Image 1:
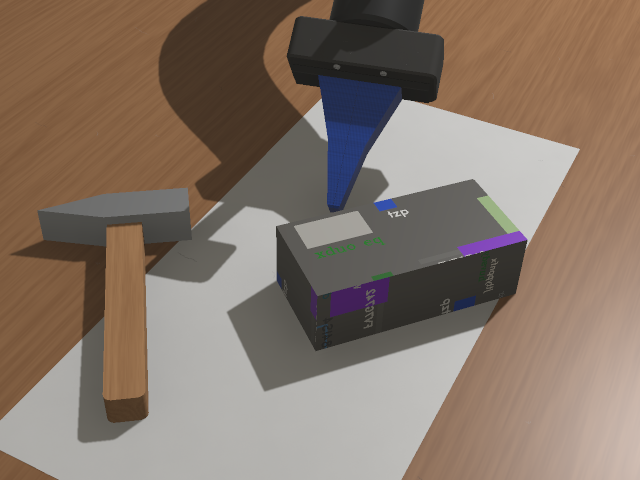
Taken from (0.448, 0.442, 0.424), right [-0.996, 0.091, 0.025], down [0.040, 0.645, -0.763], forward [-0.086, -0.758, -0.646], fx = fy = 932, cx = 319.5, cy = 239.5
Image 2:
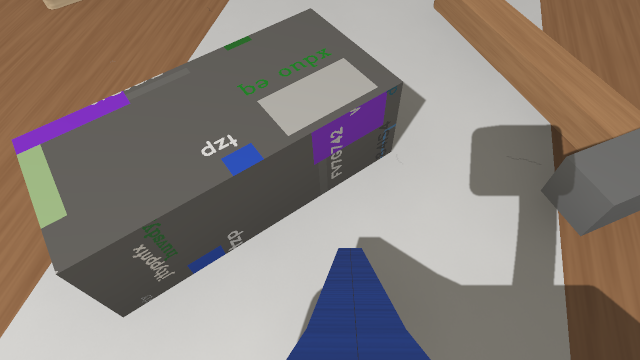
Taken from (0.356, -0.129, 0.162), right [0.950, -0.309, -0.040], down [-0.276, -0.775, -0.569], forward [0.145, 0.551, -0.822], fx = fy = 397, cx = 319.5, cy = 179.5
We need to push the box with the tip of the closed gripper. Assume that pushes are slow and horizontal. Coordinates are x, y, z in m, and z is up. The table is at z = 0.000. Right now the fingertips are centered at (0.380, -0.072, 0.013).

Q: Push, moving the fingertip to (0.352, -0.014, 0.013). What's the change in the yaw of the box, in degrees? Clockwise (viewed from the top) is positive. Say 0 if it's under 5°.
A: 0

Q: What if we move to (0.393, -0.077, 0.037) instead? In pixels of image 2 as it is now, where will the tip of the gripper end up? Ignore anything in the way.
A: (390, 238)

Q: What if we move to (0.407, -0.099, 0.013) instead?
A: (443, 308)
